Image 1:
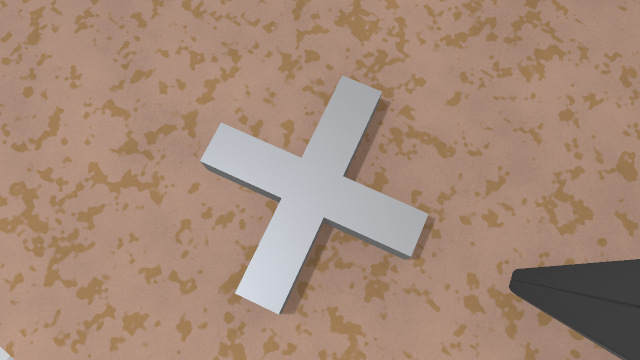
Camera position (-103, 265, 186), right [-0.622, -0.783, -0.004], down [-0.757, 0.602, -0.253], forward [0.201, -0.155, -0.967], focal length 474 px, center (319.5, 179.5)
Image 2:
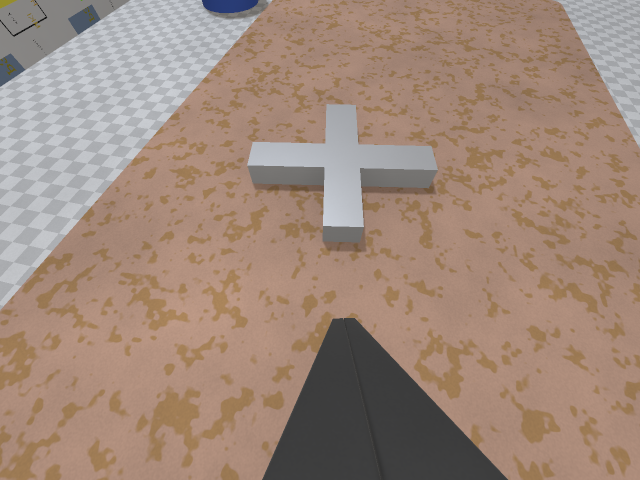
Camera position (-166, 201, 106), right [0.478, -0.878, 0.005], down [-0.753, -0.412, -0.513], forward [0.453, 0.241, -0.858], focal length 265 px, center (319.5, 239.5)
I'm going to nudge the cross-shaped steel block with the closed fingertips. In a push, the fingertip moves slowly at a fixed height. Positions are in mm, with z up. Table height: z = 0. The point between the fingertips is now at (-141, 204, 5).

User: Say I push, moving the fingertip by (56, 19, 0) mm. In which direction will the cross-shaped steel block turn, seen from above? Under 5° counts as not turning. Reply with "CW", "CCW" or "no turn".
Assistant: CCW

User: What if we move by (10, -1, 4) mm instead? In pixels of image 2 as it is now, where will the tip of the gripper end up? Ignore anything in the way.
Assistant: (357, 300)

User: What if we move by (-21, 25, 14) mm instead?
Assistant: (244, 335)

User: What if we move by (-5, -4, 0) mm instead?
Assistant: (347, 344)

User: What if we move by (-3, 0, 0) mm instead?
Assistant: (339, 332)

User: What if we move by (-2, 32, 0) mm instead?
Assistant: (268, 289)
